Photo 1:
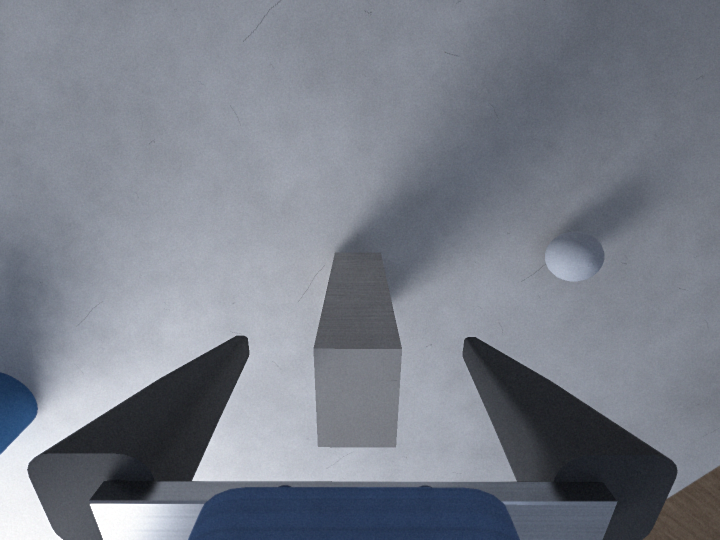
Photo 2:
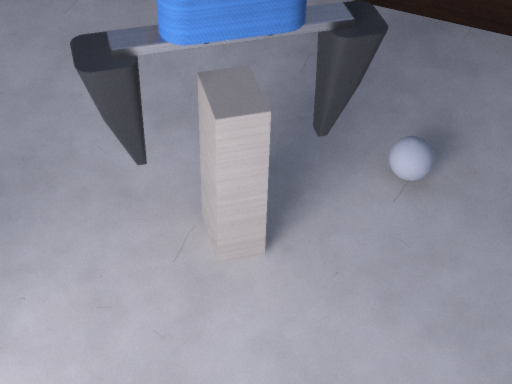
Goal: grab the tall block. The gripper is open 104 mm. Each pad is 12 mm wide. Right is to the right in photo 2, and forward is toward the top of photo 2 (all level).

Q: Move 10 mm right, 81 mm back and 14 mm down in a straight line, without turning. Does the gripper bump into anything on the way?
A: No.
